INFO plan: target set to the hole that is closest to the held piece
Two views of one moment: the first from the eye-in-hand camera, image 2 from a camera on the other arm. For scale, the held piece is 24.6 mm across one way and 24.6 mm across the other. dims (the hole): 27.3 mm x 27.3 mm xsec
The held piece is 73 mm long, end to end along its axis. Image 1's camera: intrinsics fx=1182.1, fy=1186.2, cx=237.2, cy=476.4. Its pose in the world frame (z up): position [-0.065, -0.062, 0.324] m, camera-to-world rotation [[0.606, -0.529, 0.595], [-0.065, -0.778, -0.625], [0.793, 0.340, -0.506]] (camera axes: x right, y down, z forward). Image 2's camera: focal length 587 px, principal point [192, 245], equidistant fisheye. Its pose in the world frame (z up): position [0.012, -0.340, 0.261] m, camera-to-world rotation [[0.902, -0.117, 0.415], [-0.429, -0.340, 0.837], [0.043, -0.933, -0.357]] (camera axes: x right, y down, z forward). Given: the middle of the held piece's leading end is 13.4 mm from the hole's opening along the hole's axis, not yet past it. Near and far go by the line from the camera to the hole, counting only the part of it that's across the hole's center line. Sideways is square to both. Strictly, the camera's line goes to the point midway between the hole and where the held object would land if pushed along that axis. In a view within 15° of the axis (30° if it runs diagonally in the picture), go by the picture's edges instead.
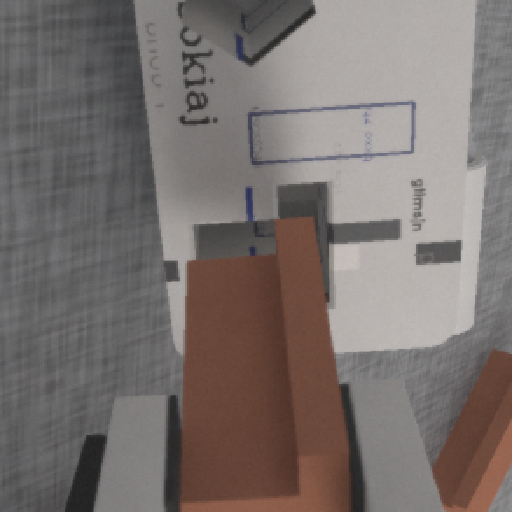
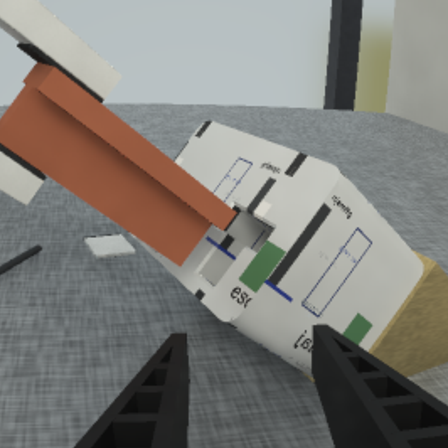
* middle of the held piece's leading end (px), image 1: [251, 279]
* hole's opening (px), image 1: [262, 251]
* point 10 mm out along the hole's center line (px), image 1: [263, 275]
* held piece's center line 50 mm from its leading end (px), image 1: [261, 432]
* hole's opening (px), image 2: [228, 246]
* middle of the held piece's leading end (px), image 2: [196, 231]
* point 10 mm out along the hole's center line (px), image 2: [209, 231]
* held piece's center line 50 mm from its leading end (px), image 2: [80, 145]
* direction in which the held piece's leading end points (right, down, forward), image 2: [0.68, 0.49, 0.55]
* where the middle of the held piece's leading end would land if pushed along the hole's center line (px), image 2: [222, 251]
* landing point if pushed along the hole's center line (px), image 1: [249, 246]
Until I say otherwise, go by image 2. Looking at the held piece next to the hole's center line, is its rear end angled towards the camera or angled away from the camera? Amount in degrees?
0°
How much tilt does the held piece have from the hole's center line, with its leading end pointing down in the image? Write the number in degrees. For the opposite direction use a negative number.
0
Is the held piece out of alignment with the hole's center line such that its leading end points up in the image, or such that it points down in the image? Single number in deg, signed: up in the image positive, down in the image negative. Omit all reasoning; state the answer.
0
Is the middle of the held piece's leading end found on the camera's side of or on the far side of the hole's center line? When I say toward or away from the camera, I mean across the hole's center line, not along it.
far side
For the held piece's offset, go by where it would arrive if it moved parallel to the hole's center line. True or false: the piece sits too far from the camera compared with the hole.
True
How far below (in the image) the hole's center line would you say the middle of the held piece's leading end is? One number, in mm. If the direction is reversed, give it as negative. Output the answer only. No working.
2.5
